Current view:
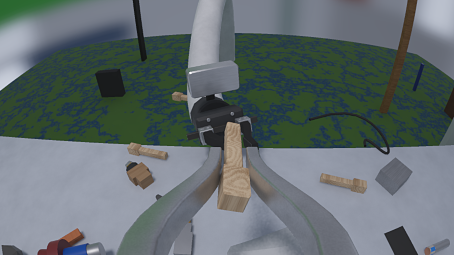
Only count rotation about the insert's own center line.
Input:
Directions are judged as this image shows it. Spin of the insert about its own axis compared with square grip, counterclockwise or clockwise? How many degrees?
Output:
Clockwise, 14.1°
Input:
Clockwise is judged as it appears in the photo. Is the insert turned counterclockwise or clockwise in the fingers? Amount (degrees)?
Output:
Clockwise, 14.1°
